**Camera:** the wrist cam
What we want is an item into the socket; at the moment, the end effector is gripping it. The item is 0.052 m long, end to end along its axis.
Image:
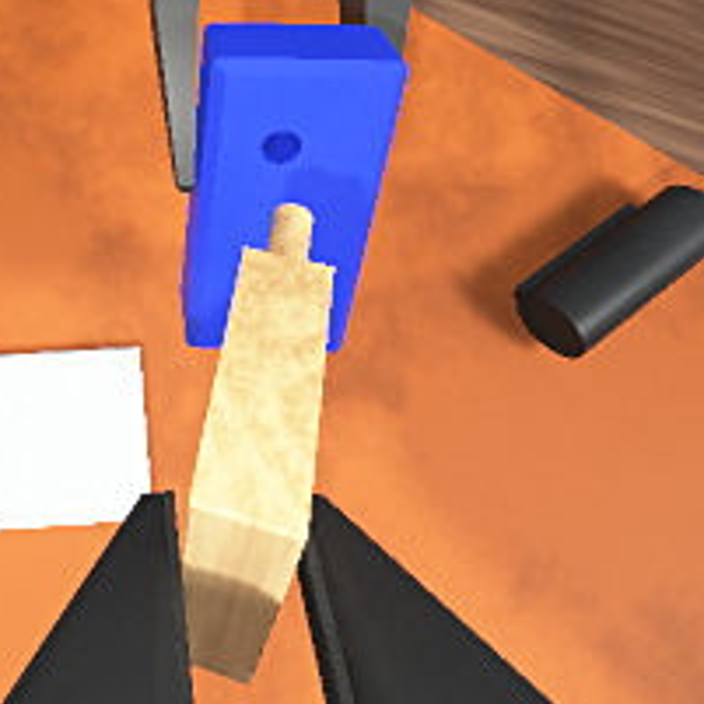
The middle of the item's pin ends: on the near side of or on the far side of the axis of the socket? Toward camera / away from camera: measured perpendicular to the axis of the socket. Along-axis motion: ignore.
far side

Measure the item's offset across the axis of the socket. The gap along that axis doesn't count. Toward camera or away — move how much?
2.5 mm toward the camera.

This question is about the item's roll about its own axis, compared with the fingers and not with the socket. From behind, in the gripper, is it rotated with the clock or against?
against

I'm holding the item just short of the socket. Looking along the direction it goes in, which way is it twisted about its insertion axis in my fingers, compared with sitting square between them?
Counterclockwise

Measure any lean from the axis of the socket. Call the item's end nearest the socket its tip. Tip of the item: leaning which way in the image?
Right

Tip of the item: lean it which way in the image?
Left

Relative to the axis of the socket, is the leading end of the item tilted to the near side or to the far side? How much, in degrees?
near side, 5°

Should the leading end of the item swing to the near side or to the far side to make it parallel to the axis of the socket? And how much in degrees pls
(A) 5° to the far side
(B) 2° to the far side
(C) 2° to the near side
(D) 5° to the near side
A
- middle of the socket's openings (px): [268, 230]
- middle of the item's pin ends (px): [277, 286]
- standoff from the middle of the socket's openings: 12.4 mm
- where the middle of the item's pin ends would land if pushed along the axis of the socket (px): [266, 241]
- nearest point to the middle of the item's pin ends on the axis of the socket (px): [279, 275]
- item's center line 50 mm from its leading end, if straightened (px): [352, 583]
